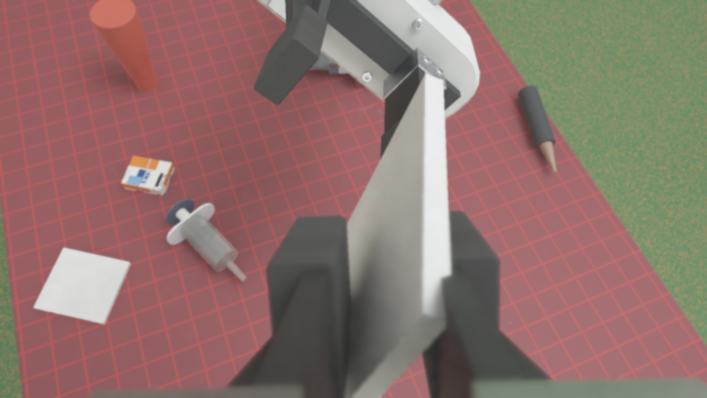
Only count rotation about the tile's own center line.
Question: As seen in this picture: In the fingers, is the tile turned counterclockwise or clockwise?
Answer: Clockwise

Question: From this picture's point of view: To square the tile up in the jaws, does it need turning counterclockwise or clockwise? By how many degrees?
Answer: 23.4° counterclockwise
